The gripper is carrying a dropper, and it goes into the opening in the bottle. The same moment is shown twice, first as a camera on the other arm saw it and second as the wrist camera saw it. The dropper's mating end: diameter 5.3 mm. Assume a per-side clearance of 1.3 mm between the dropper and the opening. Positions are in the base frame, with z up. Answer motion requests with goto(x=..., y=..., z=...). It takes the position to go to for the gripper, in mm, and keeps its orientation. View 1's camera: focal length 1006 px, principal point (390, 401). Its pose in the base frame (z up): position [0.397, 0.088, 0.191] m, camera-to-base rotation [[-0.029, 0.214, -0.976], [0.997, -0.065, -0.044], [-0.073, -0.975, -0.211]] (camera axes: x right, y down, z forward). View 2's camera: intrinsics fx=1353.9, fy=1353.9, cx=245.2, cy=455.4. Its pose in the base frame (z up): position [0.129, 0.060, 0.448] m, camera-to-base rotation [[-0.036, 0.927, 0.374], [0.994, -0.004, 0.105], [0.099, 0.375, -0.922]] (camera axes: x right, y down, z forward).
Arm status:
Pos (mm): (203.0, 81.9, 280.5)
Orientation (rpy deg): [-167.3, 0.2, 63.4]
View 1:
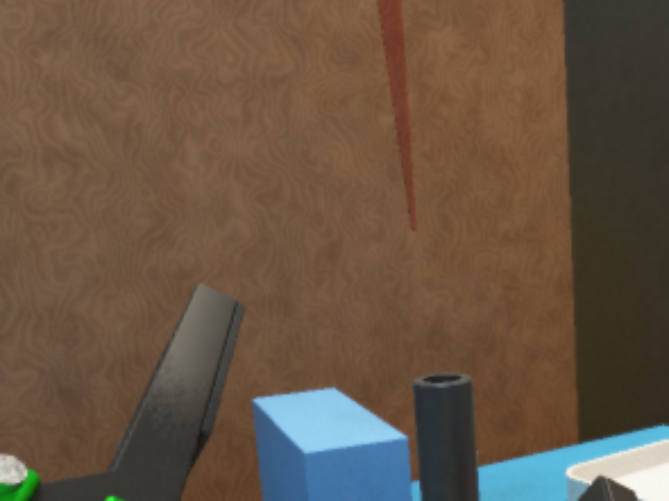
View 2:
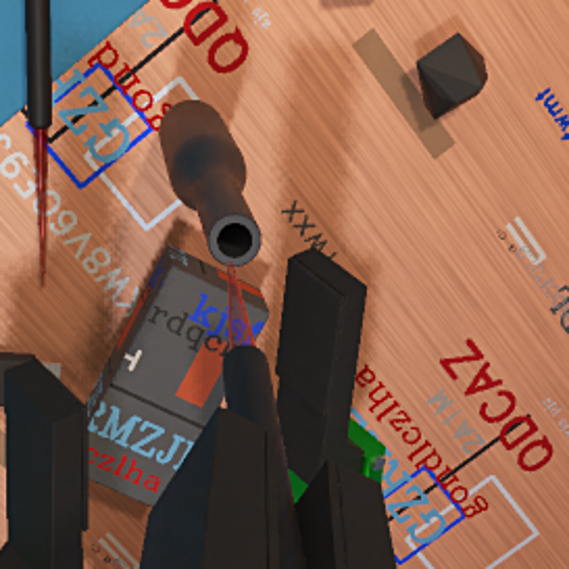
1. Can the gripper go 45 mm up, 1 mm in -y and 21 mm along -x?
goto(x=182.0, y=80.9, z=325.5)
